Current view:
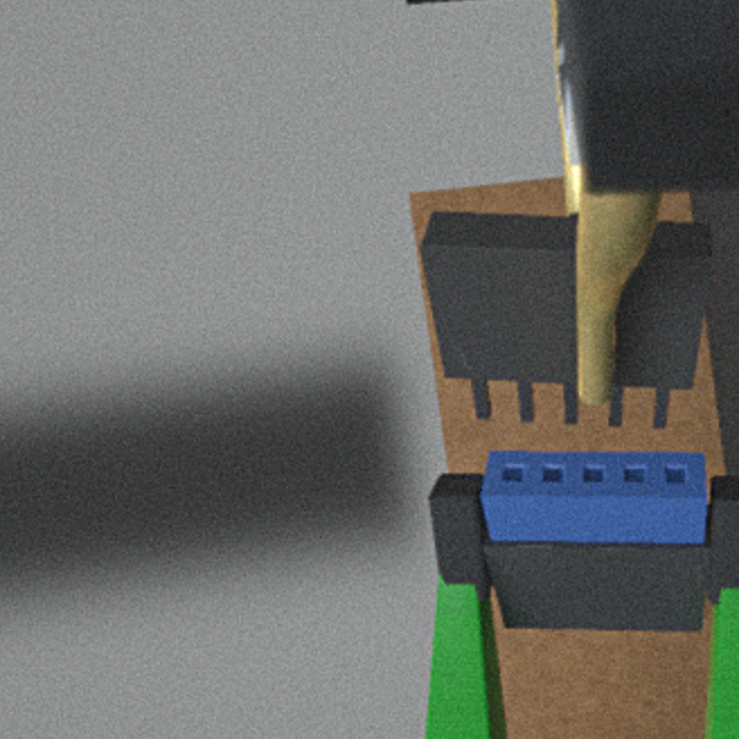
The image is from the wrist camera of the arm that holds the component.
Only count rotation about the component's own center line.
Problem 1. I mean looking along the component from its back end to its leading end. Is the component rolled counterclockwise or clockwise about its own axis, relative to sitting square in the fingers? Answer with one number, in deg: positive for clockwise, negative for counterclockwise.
9
